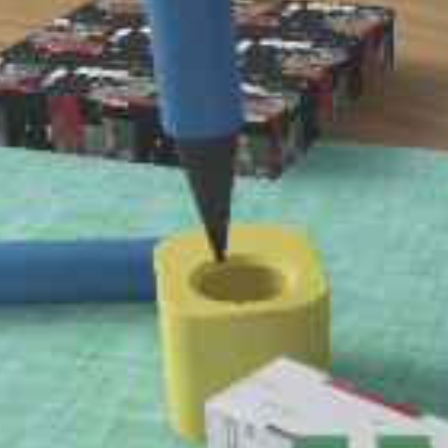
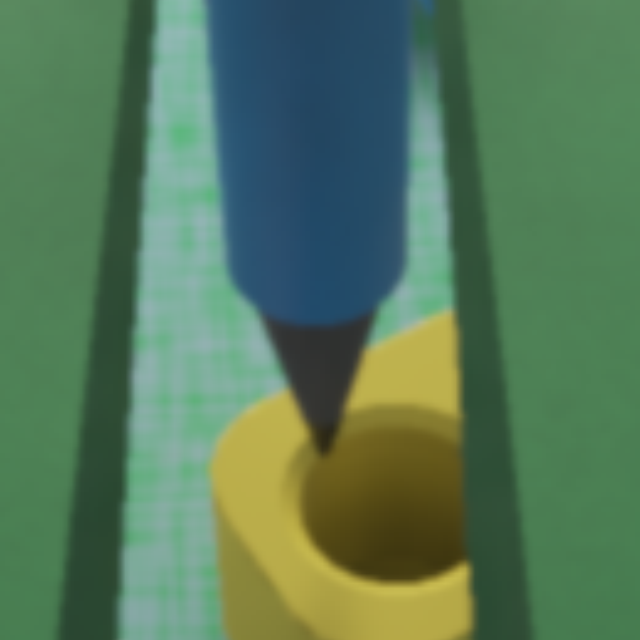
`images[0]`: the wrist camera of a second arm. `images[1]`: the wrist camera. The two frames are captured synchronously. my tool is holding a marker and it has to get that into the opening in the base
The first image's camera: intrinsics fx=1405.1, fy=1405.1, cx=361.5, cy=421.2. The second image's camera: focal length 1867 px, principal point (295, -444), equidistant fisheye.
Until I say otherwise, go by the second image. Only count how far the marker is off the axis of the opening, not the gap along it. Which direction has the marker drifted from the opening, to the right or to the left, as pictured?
It has drifted to the left.
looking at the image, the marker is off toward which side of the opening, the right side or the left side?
the left side
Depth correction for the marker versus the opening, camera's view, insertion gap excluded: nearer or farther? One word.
nearer
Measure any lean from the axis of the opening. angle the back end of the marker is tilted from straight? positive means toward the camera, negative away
-2°
